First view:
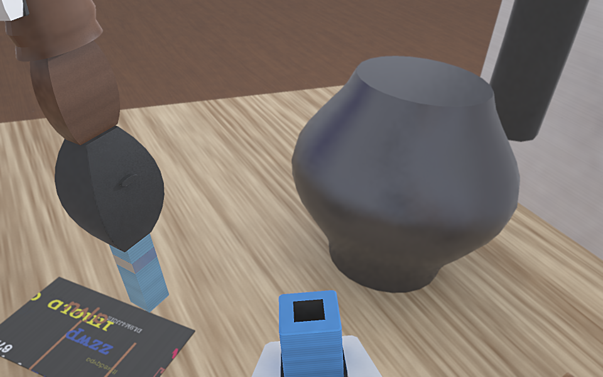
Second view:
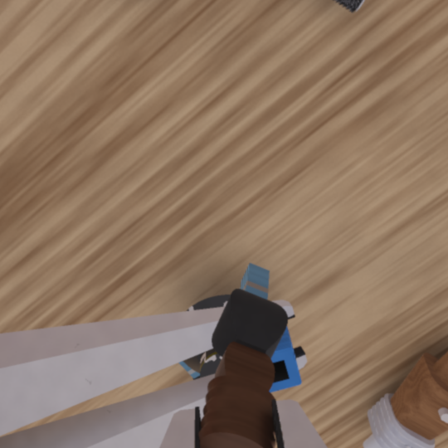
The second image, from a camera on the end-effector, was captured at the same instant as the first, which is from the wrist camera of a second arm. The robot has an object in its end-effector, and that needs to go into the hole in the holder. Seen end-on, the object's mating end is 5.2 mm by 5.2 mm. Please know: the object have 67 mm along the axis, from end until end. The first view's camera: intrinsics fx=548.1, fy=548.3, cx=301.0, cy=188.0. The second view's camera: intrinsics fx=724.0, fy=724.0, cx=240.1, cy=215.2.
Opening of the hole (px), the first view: (308, 310)
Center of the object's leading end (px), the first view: (150, 299)
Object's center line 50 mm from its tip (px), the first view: (64, 51)
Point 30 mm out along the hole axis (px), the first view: (297, 172)
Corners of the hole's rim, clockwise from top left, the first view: (293, 301), (322, 299), (325, 319), (293, 322)
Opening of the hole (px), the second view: (275, 372)
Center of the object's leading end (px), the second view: (255, 275)
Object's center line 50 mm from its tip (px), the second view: (242, 393)
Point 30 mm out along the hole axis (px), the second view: (289, 443)
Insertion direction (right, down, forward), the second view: [-0.06, -0.33, 0.94]
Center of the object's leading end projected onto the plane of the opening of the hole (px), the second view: (254, 268)
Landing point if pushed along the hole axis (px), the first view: (154, 315)
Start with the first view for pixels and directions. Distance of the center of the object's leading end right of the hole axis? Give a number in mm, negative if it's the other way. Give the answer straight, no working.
-29.4
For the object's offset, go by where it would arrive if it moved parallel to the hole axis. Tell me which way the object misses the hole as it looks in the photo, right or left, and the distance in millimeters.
Left, 29.4 millimeters
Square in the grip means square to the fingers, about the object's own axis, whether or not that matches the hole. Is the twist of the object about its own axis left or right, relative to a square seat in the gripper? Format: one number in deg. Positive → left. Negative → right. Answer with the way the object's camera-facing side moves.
+27
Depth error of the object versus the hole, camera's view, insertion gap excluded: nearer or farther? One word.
farther
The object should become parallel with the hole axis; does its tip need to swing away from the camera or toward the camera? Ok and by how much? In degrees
Toward, 7°
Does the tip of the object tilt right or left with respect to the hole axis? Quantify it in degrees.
Right, 2°
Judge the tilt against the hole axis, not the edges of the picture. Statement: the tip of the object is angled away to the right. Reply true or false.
true
